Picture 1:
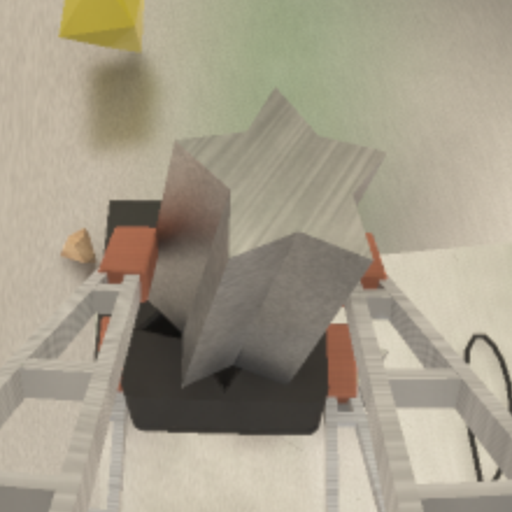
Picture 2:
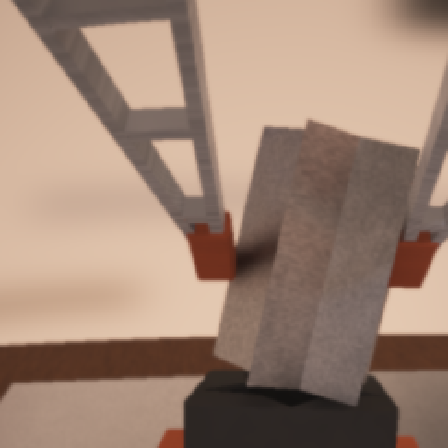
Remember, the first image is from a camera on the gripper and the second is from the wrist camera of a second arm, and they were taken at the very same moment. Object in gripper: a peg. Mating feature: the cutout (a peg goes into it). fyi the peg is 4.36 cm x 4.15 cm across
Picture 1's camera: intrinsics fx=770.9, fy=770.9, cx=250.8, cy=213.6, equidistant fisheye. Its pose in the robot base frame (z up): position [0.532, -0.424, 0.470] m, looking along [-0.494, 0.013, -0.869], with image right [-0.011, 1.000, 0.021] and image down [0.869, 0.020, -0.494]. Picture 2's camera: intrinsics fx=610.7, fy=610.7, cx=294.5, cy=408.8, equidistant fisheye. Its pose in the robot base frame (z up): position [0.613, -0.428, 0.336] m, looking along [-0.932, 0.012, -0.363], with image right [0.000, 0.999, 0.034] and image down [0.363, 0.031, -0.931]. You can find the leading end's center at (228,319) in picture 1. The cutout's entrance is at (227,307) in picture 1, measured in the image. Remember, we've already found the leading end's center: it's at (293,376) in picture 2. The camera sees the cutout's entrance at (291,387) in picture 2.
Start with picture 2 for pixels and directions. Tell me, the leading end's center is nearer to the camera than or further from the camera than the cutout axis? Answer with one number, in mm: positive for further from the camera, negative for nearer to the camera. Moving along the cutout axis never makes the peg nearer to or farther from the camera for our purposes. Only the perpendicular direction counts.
-6.4
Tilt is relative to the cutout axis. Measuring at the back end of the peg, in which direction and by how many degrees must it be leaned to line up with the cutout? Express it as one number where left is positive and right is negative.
+11°
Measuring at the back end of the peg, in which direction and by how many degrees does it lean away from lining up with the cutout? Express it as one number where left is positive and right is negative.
-11°
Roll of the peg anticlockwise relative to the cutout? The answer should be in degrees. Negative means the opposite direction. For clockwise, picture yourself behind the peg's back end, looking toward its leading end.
-29
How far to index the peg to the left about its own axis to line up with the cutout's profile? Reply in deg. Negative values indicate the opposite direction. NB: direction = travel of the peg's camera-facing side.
-29
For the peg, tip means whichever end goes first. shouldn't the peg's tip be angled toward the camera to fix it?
yes
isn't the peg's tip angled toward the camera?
no
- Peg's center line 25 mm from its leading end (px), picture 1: (248,272)
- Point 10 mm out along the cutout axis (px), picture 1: (227,286)
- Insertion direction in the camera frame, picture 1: [-0.02, 0.62, 0.79]
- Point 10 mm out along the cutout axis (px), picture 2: (293,351)
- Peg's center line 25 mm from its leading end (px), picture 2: (315,284)
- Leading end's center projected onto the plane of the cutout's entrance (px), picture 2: (293,391)
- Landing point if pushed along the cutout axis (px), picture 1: (228,327)
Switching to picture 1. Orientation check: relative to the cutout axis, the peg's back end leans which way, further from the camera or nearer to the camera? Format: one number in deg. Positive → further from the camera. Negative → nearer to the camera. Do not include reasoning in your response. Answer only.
-4
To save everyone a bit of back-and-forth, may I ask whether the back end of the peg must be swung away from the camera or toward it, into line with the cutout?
Away
